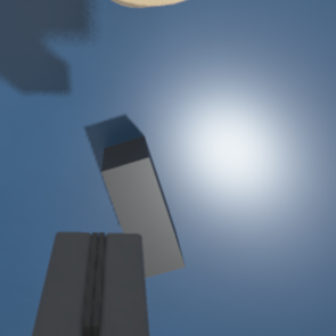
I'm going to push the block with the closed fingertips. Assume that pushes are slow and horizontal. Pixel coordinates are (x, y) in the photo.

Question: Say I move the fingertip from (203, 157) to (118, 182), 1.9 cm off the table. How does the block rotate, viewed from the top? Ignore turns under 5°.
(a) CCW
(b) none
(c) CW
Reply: a
